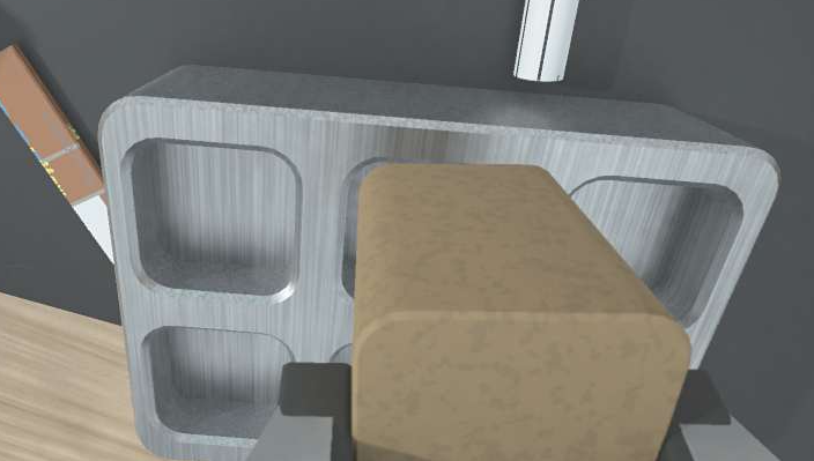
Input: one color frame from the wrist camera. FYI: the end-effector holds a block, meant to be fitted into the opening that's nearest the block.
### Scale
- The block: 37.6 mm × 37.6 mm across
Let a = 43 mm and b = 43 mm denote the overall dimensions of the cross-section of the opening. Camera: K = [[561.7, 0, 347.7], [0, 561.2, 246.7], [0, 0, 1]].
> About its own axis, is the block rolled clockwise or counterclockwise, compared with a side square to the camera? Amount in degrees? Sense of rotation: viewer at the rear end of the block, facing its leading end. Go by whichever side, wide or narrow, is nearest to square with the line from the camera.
18 deg clockwise
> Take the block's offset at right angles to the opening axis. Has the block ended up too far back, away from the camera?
No
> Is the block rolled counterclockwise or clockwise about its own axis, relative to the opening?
counterclockwise
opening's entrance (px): (424, 244)
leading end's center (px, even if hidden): (451, 252)
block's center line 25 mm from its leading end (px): (472, 323)
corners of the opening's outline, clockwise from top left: (350, 161), (522, 175), (489, 318), (338, 305)
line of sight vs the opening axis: 27 deg
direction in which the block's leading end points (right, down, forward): [0.03, -0.45, 0.89]
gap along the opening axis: 33.3 mm
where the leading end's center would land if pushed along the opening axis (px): (434, 192)
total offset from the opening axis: 15.2 mm
